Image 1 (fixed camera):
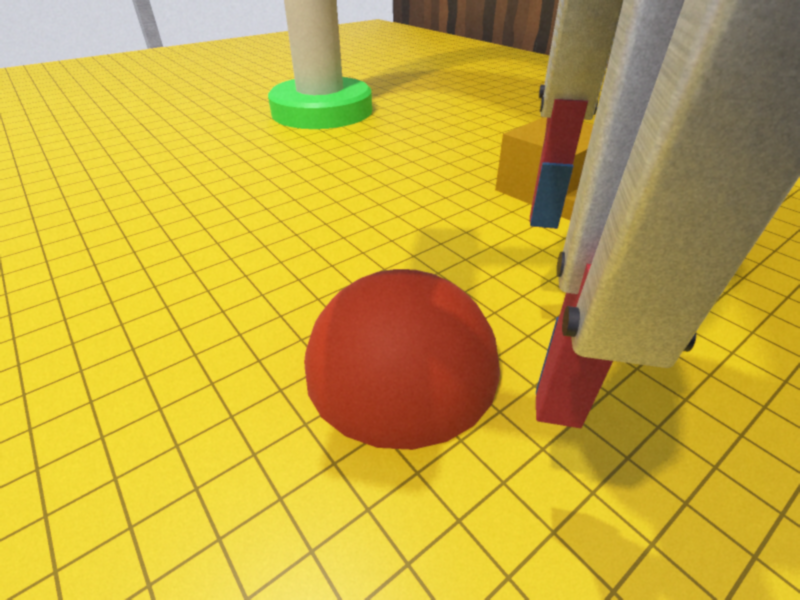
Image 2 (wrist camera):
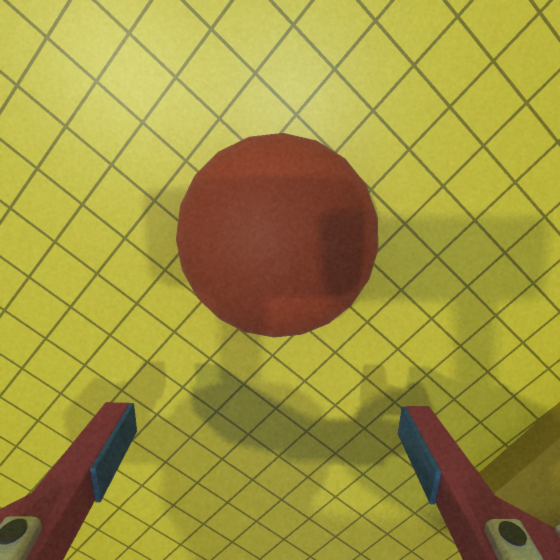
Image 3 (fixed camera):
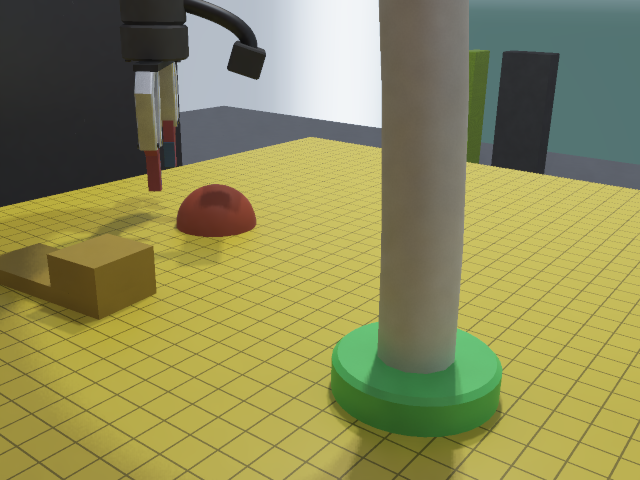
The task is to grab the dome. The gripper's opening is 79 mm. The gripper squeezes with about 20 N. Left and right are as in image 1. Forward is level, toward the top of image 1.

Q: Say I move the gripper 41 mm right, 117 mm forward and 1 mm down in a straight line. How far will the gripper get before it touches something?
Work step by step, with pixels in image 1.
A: Path of the gripper's tip: (548, 293) to (570, 149)
Height above the table: 44 mm to 43 mm
Nothing is in the way.
Answer: All the way
